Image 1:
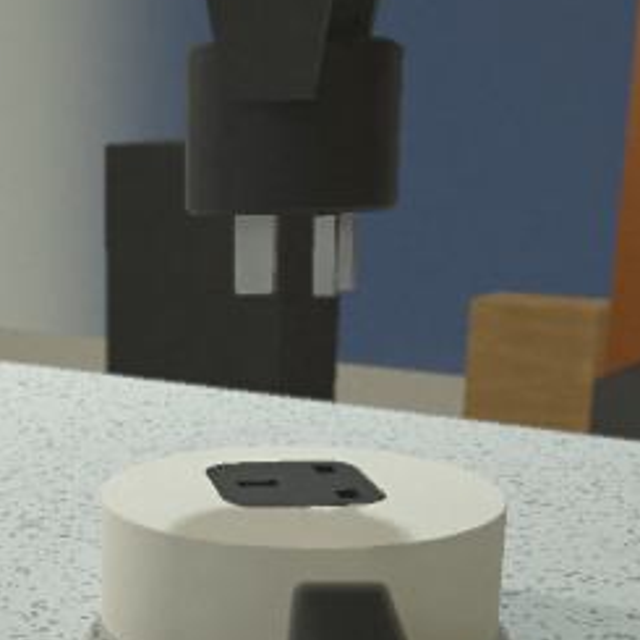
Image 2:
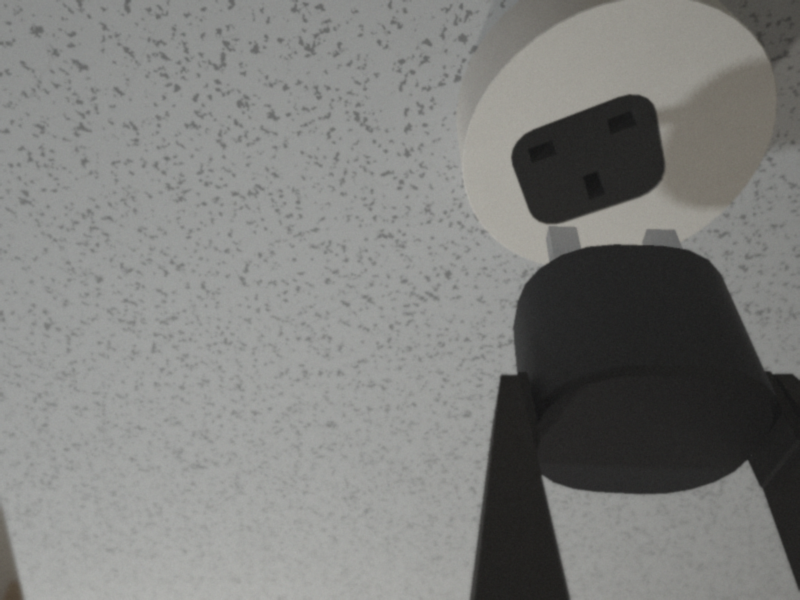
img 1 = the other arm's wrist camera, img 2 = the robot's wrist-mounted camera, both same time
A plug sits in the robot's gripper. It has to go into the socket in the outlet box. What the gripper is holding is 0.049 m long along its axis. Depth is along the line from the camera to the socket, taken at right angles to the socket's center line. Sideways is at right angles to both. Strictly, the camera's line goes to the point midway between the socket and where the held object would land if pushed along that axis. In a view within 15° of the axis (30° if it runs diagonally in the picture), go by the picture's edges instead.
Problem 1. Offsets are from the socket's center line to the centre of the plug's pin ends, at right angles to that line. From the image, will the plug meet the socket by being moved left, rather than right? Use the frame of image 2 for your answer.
No

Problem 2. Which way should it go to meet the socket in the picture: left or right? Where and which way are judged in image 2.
Right

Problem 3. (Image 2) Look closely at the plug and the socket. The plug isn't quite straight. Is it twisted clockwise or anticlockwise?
clockwise

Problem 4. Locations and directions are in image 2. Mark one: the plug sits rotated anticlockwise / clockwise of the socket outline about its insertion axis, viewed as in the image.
clockwise

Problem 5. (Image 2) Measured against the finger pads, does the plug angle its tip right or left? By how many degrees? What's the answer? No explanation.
3.3 degrees right

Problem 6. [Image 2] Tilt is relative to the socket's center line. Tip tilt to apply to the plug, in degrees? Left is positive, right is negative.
+3.6°
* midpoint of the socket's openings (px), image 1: (292, 482)
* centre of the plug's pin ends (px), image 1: (290, 292)
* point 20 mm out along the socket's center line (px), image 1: (295, 390)
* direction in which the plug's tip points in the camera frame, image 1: [0.02, 0.96, 0.26]
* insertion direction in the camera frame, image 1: [0.02, 0.95, 0.32]
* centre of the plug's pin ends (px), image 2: (599, 264)
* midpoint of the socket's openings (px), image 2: (588, 164)
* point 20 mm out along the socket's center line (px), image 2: (605, 206)
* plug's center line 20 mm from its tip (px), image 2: (615, 325)
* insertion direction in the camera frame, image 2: [0.00, -0.69, 0.72]
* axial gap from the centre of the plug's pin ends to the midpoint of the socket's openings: 39.6 mm
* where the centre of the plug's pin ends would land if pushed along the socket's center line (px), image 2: (567, 173)
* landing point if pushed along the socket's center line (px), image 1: (284, 475)
